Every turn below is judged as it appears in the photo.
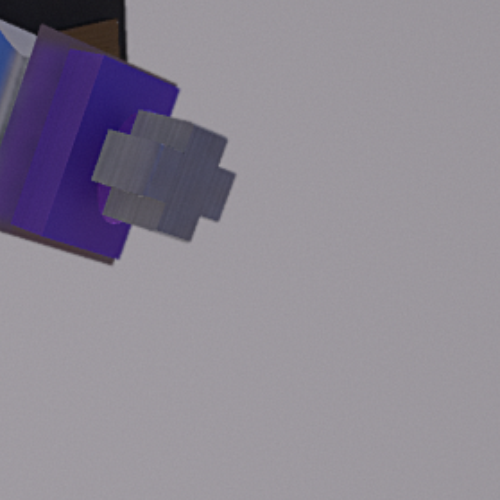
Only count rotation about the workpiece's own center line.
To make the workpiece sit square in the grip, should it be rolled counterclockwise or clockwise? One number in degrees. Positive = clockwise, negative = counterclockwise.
-28
